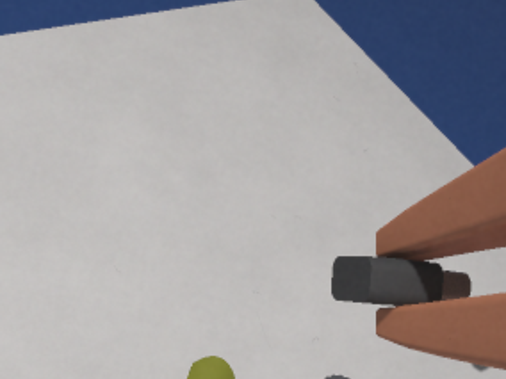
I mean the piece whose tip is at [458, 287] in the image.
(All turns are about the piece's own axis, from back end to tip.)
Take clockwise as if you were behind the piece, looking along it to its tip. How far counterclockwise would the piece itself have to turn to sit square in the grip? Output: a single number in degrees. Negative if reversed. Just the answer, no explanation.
6
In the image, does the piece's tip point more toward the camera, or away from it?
Away
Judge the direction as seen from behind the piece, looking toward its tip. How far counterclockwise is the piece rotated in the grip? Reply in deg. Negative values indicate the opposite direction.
-6
